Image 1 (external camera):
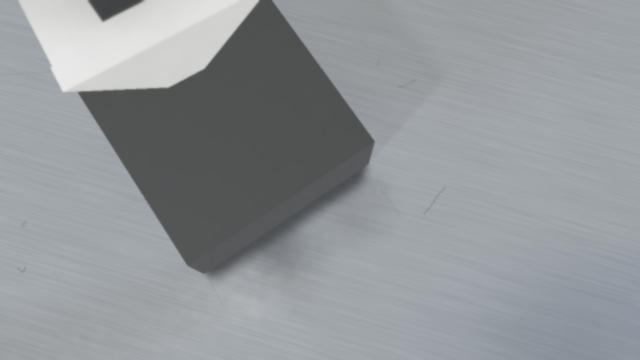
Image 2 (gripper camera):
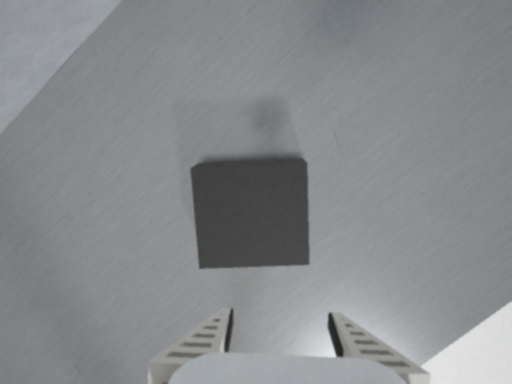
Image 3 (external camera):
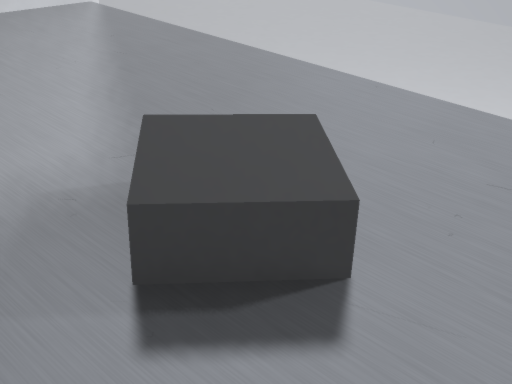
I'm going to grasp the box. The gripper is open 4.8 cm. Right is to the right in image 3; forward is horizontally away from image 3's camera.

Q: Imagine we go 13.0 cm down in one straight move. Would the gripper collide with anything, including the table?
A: No
